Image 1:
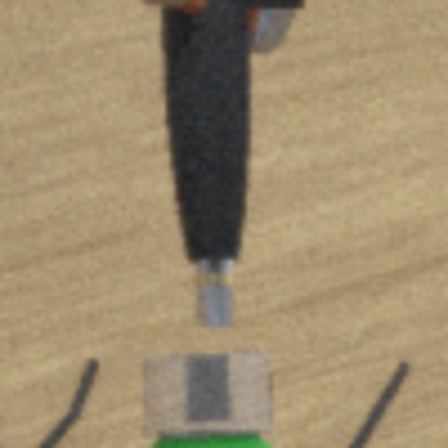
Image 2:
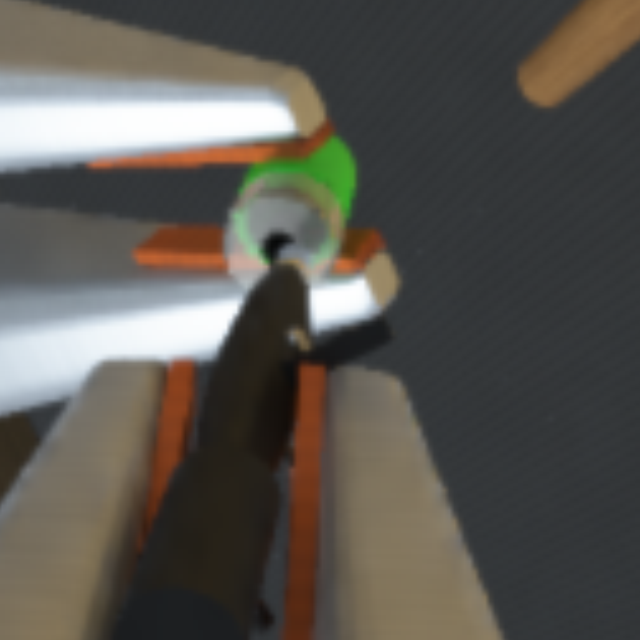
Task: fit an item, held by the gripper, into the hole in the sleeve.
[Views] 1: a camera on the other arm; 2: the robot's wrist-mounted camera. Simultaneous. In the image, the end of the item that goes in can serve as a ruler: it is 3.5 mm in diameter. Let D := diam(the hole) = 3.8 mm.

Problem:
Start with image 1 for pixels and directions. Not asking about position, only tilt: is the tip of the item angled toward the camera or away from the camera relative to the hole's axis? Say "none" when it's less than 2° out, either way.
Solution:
none

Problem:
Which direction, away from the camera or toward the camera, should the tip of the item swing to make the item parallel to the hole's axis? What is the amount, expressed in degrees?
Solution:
0.0°

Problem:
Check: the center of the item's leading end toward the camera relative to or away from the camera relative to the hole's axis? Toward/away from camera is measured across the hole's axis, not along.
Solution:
away

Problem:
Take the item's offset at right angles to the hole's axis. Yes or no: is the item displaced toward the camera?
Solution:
No

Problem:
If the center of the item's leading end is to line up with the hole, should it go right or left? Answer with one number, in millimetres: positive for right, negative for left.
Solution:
-0.9

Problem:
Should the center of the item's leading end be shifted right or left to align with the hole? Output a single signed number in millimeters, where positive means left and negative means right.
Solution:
0.9
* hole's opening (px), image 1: (206, 354)
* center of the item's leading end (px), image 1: (215, 327)
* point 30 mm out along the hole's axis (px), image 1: (195, 19)
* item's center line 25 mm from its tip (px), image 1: (206, 52)
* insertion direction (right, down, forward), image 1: [0.04, 1.00, -0.07]
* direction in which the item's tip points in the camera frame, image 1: [0.04, 1.00, -0.07]
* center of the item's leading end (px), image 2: (294, 261)
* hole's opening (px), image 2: (279, 249)
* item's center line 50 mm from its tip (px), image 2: (211, 536)
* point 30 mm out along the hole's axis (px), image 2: (234, 387)
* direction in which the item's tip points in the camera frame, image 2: [0.11, -0.30, 0.95]
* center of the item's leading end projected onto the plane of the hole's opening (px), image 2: (297, 251)
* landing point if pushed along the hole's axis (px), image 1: (216, 354)
